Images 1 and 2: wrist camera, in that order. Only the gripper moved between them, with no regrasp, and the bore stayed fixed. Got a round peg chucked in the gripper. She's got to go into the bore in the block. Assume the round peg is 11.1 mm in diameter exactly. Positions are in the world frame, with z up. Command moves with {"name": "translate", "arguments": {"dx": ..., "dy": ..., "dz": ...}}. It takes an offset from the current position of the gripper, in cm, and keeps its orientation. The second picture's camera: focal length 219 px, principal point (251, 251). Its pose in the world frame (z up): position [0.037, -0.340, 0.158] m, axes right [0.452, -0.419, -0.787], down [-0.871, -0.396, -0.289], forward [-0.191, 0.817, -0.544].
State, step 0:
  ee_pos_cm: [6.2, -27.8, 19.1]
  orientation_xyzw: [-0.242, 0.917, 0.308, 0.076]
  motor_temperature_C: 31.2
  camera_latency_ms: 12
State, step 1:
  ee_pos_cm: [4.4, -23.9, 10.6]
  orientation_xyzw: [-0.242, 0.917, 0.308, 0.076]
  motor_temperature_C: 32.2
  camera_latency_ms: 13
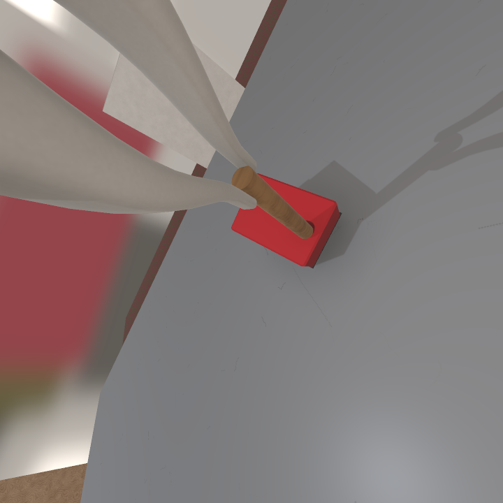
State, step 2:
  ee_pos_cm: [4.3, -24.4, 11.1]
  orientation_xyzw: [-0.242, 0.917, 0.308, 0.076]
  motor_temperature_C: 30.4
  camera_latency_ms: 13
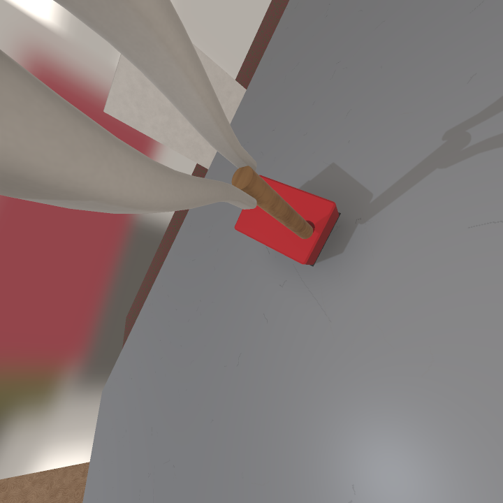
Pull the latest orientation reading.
[-0.242, 0.917, 0.308, 0.076]
